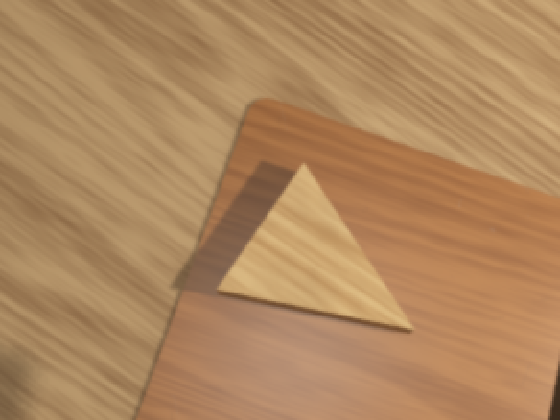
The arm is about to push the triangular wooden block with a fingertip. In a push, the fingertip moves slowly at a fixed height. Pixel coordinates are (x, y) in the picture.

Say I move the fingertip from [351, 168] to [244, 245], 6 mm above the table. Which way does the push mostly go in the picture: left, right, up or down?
left

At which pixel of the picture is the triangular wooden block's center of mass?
[310, 263]

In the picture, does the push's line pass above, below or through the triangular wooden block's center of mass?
Above it

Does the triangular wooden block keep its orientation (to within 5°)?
No
